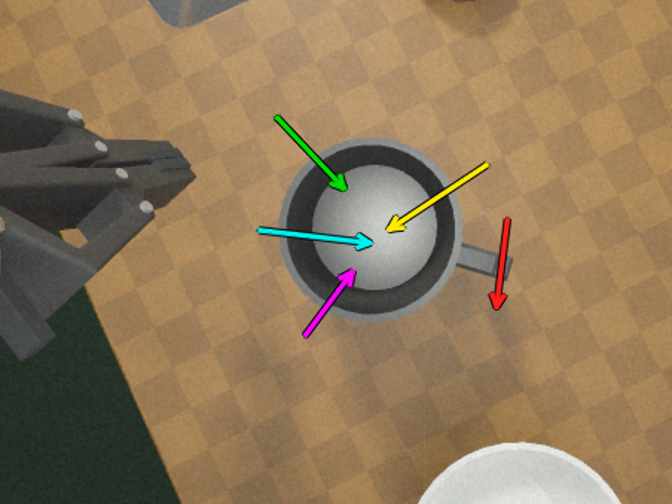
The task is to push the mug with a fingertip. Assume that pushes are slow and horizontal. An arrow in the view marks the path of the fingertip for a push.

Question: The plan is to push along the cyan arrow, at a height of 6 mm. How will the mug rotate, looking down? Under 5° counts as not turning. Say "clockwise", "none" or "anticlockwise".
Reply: anticlockwise
